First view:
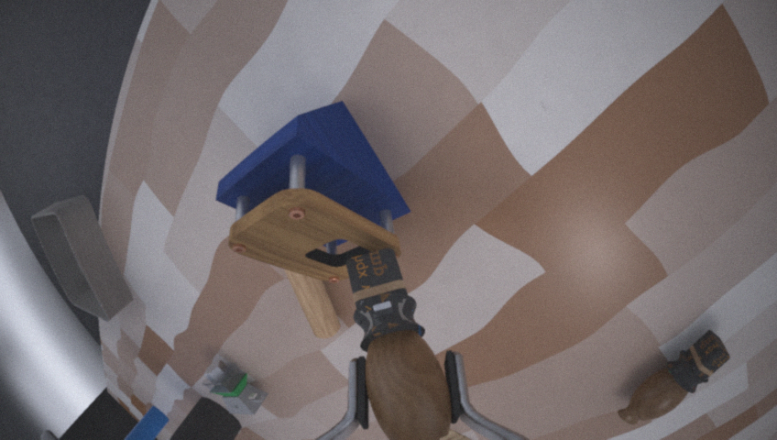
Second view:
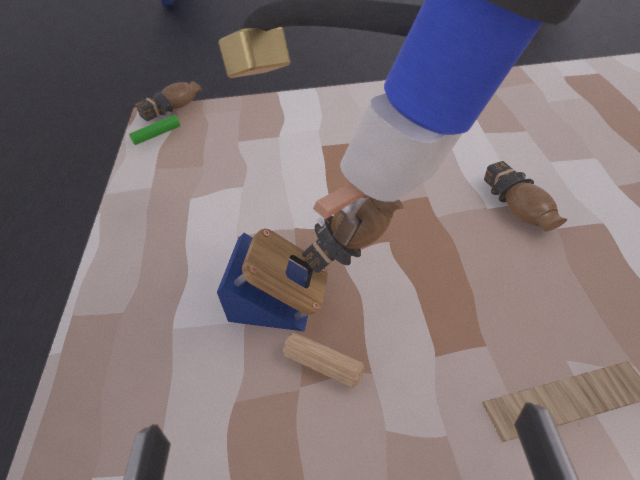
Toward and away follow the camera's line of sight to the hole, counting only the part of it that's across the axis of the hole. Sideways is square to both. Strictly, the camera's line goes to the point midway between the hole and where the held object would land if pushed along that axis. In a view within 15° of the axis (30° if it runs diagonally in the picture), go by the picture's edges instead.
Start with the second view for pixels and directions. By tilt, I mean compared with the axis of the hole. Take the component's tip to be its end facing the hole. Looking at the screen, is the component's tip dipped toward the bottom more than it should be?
Yes
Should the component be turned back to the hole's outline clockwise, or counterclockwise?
counterclockwise
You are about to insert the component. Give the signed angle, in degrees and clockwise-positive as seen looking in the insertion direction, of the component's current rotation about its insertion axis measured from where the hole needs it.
+31°
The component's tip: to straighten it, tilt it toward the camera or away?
Away, by 8°.
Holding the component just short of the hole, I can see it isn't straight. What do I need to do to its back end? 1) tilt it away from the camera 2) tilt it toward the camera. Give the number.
2
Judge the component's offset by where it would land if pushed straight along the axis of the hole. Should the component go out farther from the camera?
No
